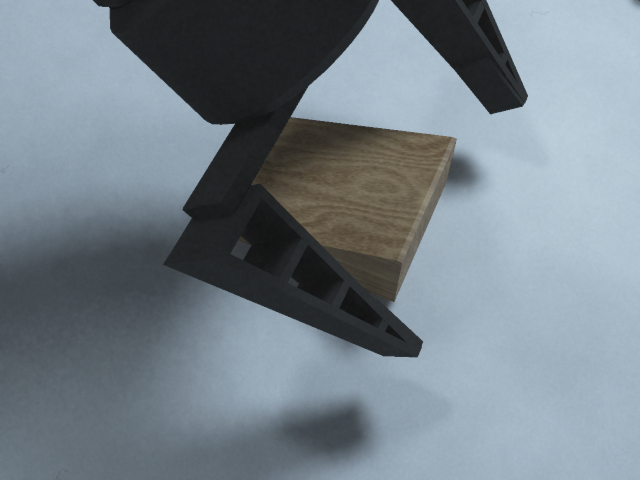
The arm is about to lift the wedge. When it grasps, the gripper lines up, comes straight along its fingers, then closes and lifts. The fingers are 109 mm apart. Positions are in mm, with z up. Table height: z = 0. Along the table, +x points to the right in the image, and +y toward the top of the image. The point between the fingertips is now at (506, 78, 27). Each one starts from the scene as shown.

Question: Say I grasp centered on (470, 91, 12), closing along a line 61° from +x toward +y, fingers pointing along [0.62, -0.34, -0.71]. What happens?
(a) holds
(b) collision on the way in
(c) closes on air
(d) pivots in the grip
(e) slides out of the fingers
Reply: a

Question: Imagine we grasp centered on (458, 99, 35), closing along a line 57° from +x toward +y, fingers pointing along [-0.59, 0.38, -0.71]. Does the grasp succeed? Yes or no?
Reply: No

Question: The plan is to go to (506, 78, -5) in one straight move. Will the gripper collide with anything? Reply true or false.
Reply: true
